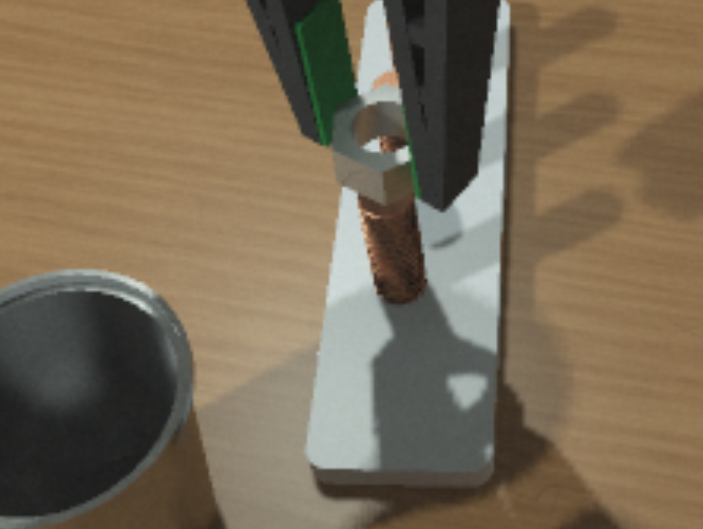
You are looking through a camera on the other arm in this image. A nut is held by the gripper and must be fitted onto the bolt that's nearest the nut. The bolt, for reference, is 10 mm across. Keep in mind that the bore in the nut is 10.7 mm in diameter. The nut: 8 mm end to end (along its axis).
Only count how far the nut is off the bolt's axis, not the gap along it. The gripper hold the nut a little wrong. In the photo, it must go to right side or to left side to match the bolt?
Left side
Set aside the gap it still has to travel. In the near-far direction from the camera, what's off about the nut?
It's too near the camera.
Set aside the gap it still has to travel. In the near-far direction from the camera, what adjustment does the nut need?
Move it farther from the camera.
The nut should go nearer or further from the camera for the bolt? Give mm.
Further, 2.1 mm.
